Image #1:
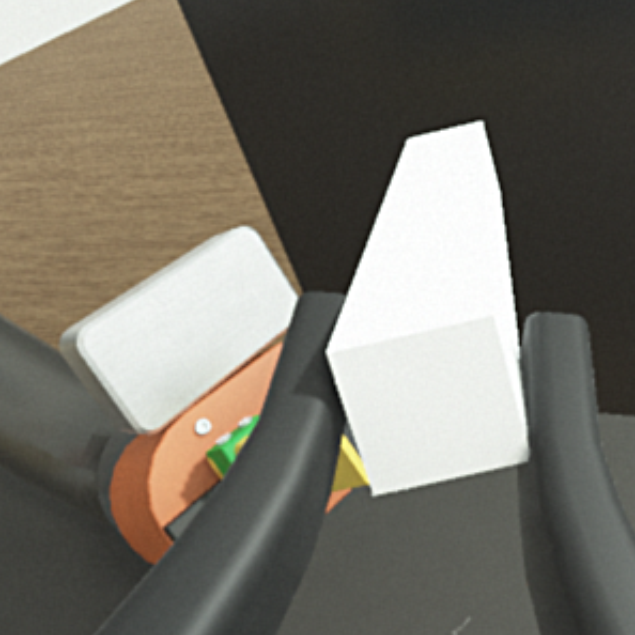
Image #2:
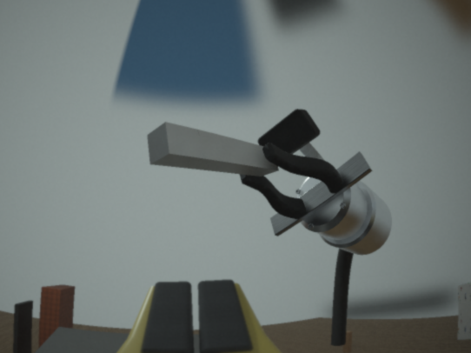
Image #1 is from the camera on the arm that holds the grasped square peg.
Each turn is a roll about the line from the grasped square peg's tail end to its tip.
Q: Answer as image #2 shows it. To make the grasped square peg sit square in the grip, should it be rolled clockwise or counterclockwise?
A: Counterclockwise

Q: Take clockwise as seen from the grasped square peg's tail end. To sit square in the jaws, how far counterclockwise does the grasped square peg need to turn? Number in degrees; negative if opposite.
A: -19

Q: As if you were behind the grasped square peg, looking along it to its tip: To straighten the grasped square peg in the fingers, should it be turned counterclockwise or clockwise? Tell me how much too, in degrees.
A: Clockwise, 19 deg
